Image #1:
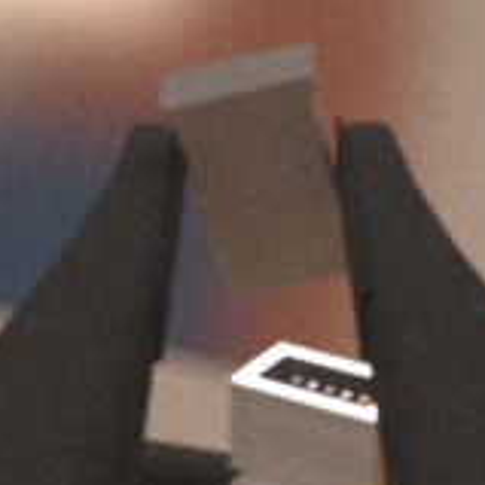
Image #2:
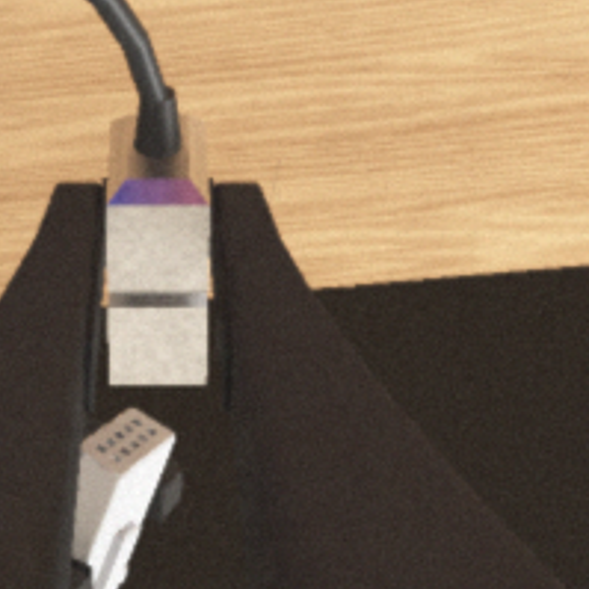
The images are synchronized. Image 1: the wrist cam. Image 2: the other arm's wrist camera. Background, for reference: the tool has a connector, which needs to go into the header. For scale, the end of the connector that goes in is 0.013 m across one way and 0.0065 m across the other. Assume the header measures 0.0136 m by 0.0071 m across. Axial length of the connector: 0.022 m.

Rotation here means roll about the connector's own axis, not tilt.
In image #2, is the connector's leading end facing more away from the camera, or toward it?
Toward

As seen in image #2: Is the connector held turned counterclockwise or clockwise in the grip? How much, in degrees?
Clockwise, 1°
